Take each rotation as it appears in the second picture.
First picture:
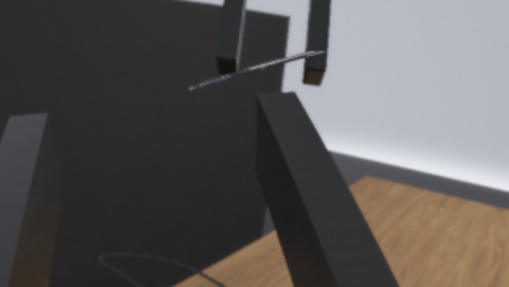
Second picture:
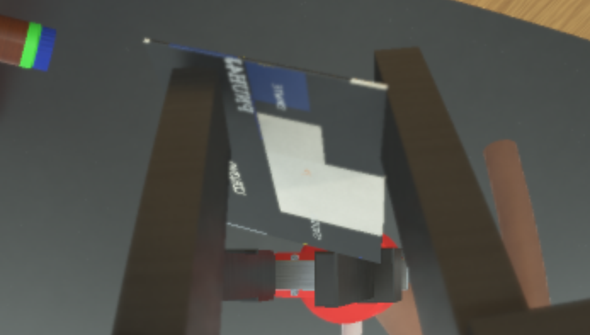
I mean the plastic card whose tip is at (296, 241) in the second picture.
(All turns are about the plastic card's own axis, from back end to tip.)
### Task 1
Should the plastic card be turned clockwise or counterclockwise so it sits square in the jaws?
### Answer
counterclockwise
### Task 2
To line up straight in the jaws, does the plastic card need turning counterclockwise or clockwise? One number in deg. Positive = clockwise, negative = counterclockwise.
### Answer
-22
